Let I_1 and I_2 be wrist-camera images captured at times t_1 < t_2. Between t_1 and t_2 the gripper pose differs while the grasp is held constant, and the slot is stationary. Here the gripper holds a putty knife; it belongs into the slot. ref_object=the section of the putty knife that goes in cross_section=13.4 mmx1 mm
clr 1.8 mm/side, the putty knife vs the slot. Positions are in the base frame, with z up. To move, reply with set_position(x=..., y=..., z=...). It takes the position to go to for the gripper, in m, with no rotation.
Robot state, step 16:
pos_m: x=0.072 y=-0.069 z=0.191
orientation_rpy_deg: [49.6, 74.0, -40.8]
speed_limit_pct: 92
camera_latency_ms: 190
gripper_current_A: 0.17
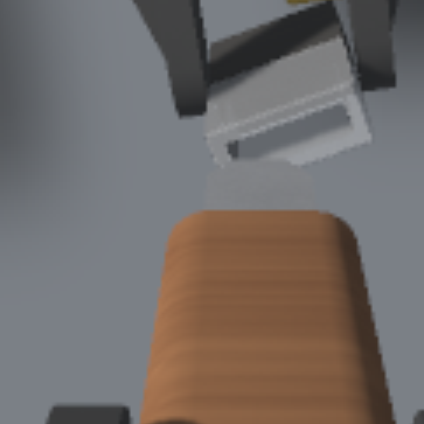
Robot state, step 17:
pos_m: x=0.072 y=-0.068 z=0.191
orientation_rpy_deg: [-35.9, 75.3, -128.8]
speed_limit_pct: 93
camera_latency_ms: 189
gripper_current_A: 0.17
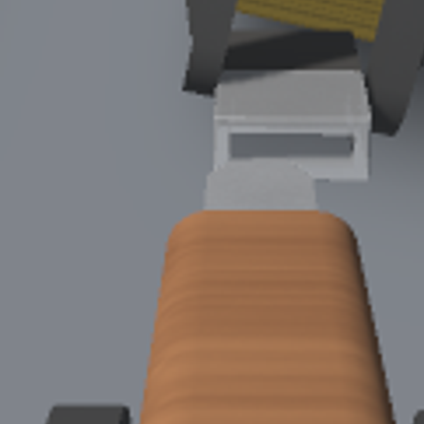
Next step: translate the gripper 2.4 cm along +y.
set_position(x=0.072, y=-0.044, z=0.191)

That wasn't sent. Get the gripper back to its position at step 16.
set_position(x=0.072, y=-0.069, z=0.191)
